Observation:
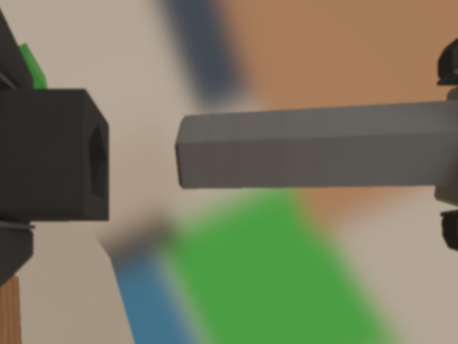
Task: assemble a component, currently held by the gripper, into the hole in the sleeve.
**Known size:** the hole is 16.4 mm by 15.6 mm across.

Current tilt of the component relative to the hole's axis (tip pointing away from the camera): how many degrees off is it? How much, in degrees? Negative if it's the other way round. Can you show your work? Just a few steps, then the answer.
Tip at x=181, y=155
50 mm back along its center line: x=445, y=147
If it were straight, that would be at x=416, y=155
The difference has a component of 33.1 px towards the camera
At about 3.28 px/mm, that's 33.1 / 3.28 = 10.1 mm
Its rear end leans asin(10.1 / 50) = 12° that way, so its tip points away from the camera
Final answer: 12
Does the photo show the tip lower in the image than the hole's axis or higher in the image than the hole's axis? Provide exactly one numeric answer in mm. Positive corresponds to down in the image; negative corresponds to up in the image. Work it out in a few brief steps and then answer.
Tip at x=181, y=155, hole at x=98, y=163
Gap along the axis ≈ 17.5 mm
Pushed straight in, it lands at x=100, y=155
Its miss has a component of 7.7 px up in the image
Scale that way ≈ 4.83 px/mm
Offset = 7.7 / 4.83 = 1.6 mm
Final answer: -1.6
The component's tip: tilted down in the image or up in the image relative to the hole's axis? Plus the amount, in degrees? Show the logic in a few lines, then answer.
Tip at x=181, y=155
50 mm back along its center line: x=445, y=147
If it were straight, that would be at x=416, y=155
The difference has a component of 7.2 px up in the image
At about 5.22 px/mm, that's 7.2 / 5.22 = 1.4 mm
Its rear end leans asin(1.4 / 50) = 2° that way, so its tip points down in the image
Final answer: 2 deg down
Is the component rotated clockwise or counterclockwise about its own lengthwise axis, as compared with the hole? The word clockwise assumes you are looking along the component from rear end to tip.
Counterclockwise
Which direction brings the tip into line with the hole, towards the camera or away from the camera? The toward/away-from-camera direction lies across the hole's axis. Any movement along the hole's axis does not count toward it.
Towards
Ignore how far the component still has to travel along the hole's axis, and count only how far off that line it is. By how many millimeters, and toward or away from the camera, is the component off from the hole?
2.1 mm away from the camera.
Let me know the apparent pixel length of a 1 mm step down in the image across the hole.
4.9
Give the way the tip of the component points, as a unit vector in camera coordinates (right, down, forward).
[-0.98, -0.02, 0.21]
